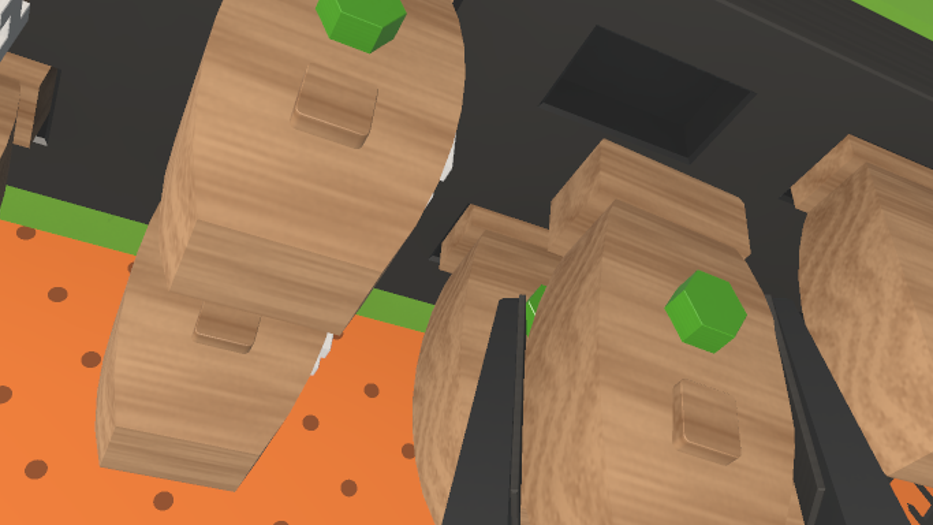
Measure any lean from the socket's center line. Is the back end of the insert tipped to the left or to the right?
left
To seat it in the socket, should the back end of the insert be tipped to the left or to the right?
right
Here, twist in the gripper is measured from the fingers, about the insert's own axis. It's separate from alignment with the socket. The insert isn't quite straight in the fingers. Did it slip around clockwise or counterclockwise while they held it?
It slipped around clockwise, 28 degrees.
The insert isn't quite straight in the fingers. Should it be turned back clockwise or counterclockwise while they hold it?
It should be turned back counterclockwise, 28 degrees.
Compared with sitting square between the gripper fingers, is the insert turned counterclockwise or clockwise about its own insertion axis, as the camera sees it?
Clockwise
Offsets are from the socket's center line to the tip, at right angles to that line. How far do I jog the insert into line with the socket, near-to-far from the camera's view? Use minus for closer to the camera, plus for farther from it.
-9.4 mm
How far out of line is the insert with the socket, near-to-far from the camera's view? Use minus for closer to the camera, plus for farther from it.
+9.4 mm
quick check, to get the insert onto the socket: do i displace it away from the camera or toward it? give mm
toward the camera, 9.4 mm
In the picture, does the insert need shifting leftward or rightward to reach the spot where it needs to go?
It needs shifting rightward.
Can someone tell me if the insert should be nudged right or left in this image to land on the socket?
It should be nudged right.
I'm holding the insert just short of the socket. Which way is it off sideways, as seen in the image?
Left.
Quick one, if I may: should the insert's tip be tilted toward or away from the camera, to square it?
Toward
